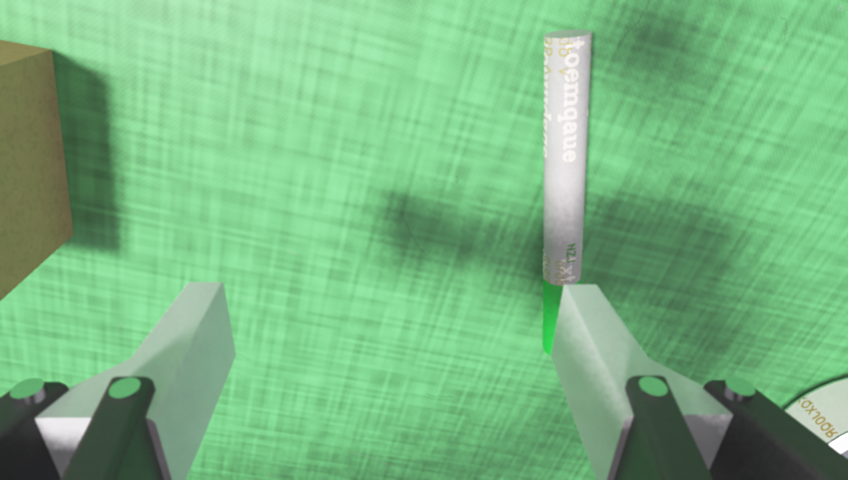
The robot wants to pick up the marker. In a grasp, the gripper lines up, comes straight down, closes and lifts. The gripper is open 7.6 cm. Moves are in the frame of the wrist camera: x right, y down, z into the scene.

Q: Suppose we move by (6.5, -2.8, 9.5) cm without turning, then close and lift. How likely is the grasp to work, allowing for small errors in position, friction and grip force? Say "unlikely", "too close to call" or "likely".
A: too close to call
